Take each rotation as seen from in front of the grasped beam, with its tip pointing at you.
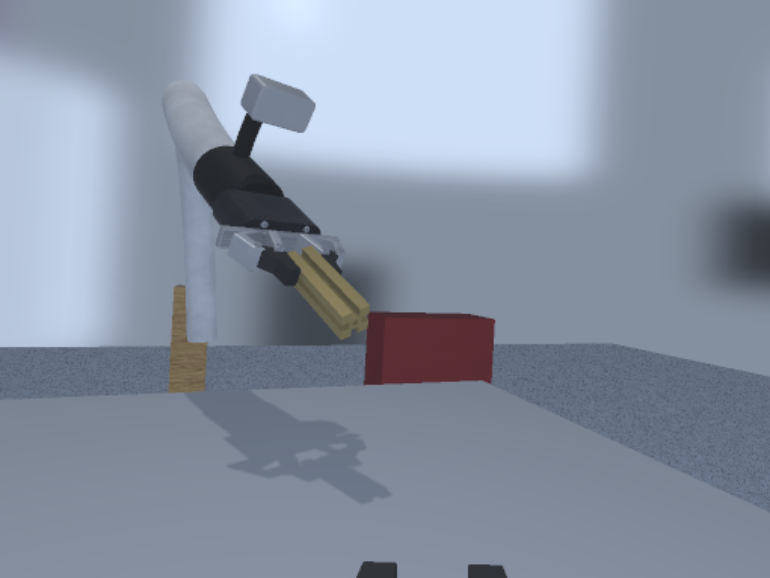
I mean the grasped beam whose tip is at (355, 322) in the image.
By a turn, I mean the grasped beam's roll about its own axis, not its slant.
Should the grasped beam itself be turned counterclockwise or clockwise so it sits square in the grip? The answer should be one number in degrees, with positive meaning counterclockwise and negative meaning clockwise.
-22

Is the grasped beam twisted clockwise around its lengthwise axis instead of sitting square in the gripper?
No
